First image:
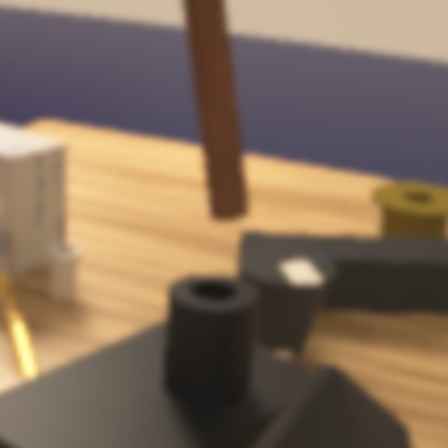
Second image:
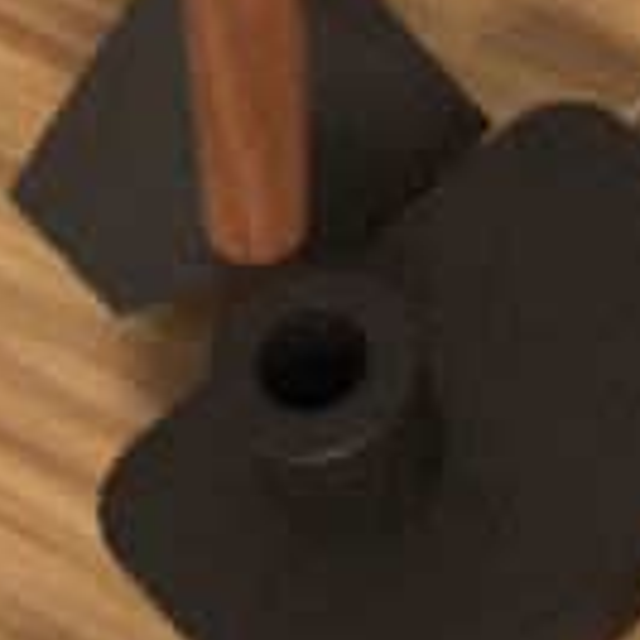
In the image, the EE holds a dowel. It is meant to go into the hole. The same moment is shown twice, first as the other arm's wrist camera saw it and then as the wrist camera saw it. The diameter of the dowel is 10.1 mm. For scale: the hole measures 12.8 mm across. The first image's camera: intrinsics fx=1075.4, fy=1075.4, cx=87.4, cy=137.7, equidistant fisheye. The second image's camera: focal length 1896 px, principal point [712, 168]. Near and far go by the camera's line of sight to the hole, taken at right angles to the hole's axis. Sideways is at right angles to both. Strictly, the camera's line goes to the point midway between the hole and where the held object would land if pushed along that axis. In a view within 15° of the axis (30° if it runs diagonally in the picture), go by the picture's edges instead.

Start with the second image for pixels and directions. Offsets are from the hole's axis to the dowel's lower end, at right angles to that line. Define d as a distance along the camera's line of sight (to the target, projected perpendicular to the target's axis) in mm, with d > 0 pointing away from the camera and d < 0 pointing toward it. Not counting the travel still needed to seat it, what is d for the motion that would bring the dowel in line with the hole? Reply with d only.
-5.6

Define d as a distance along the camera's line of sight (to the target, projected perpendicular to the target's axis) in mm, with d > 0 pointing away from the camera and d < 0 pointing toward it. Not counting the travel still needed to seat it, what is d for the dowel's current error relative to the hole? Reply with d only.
5.6

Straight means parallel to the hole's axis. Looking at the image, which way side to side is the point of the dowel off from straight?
Left
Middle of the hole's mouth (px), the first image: [213, 290]
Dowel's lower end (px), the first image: [229, 214]
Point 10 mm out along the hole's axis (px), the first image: [216, 255]
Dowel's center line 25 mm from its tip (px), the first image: [218, 117]
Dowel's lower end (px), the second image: [256, 219]
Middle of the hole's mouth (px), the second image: [312, 360]
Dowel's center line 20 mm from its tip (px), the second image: [250, 117]
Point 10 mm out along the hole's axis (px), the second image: [294, 321]
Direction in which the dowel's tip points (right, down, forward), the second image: [-0.18, 0.50, 0.85]
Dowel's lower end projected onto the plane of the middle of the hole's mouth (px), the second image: [299, 317]
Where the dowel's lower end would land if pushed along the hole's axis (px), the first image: [223, 299]

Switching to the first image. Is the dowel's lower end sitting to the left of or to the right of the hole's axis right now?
Right

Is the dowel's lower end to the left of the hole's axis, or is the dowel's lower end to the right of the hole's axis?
Right
